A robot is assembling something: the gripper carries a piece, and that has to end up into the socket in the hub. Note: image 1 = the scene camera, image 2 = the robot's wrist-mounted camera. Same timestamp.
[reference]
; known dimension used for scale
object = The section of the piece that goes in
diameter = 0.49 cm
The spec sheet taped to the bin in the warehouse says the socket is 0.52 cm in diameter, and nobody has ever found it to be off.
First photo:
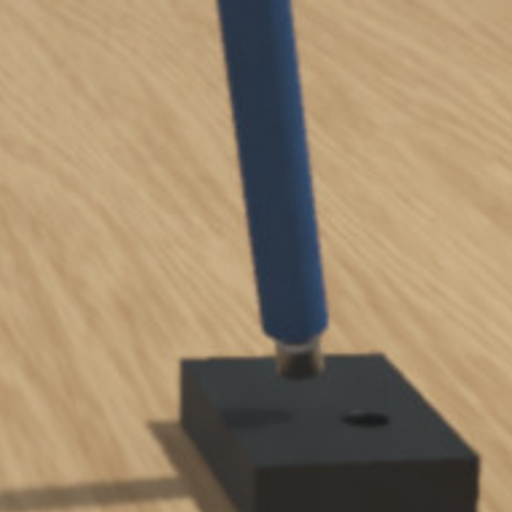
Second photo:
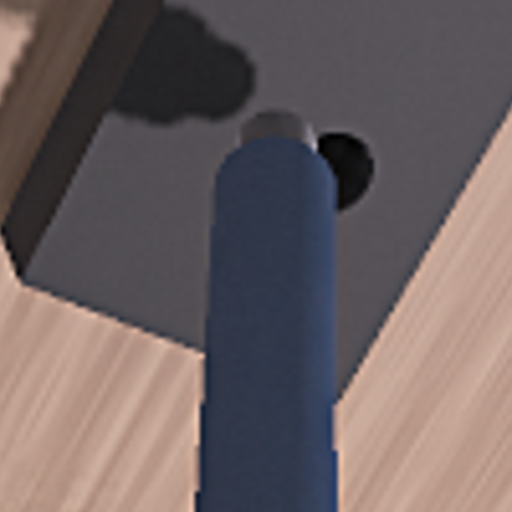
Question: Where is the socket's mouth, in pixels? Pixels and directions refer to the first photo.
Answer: [365, 419]

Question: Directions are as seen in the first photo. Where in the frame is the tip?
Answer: [300, 368]

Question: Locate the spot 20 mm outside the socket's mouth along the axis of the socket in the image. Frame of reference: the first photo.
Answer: [370, 235]

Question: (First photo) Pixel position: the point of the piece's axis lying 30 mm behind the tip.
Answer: [267, 107]

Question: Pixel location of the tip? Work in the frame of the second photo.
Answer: [275, 144]

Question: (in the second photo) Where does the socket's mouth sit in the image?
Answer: [331, 173]

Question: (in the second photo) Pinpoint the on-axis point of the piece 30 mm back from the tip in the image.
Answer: [267, 442]

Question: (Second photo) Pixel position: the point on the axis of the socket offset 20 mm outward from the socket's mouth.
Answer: [425, 320]

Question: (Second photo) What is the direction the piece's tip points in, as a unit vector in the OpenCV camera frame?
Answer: [0.05, -0.70, 0.71]

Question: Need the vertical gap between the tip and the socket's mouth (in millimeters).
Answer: 5 mm

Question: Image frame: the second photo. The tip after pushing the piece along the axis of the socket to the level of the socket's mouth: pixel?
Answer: [253, 109]

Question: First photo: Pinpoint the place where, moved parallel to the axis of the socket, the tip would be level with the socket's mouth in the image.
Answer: [300, 416]

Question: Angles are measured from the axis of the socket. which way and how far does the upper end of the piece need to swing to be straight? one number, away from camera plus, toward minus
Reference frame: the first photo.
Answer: +15°

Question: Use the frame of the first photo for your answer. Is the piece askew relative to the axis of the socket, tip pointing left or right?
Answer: right
